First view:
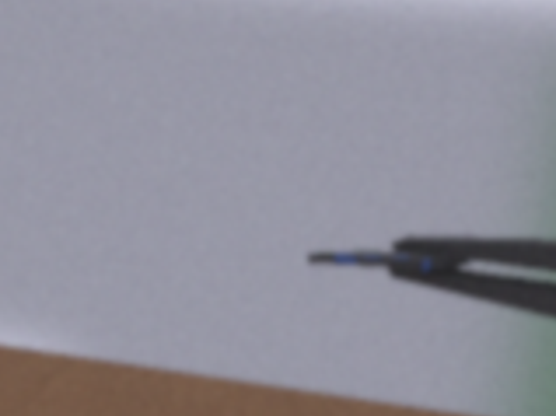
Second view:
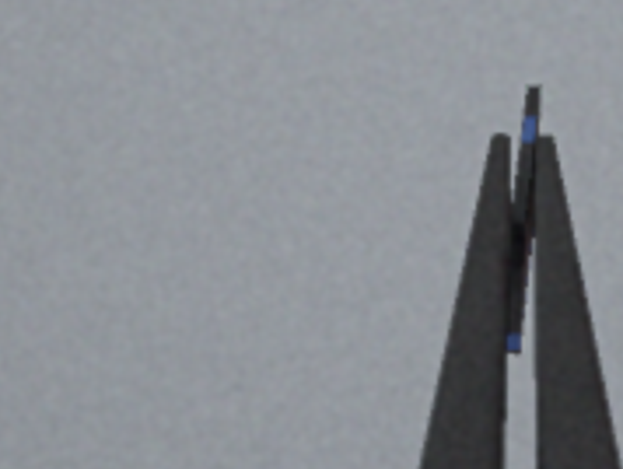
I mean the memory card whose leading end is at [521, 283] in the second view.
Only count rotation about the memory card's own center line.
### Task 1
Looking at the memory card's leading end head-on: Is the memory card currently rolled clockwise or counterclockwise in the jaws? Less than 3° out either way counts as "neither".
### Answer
Counterclockwise
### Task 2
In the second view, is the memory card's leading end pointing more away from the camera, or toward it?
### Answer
Away
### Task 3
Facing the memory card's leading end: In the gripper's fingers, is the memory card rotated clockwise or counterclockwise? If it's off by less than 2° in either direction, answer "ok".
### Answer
Counterclockwise
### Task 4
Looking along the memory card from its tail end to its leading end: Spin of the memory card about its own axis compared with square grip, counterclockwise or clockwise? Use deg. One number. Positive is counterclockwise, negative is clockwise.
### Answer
-5
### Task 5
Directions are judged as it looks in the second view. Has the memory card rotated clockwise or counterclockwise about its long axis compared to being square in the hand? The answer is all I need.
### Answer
Clockwise
